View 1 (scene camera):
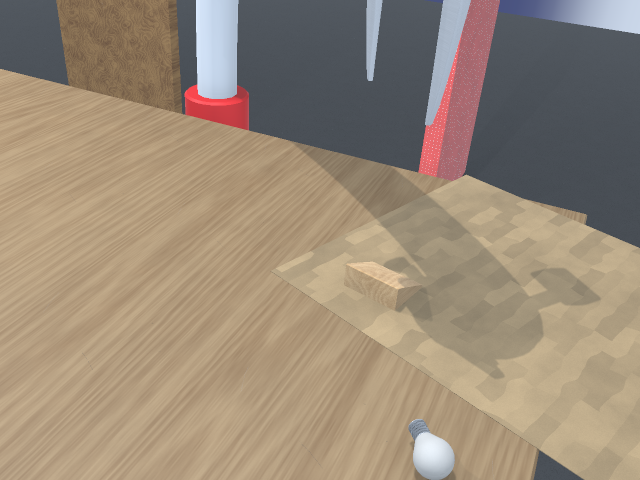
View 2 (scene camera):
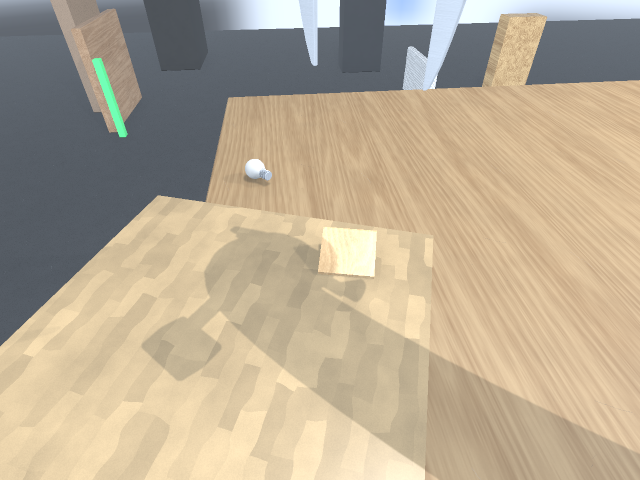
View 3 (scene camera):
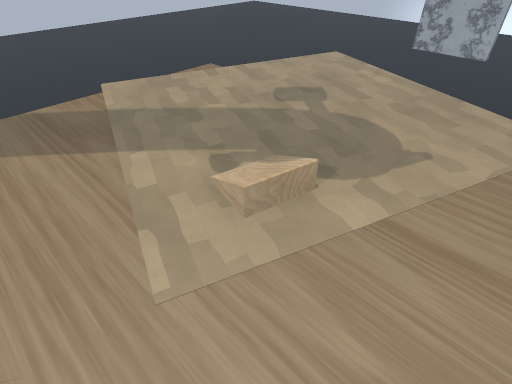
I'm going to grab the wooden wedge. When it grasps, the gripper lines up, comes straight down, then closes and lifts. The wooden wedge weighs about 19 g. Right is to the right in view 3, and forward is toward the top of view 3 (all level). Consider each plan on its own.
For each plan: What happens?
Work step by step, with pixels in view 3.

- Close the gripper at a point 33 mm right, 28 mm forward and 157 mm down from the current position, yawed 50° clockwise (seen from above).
Open fingertips: (266, 128) and (369, 181)
Their height above the table: 15 mm
Way in: clear.
Between the pads: nothing. They close 9 mm to the side of it.
Answer: The fingers miss it, and close on air.

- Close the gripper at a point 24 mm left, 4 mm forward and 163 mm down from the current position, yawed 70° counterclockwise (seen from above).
Open fingertips: (189, 228) and (250, 146)
Their height above the table: 9 mm
Way in: clear.
The fingers overlap it by 4 mm from their tips.
They meet a corner or a slope.
That's too steep for friction to hold.
Answer: It slips out of the fingers as they lift.
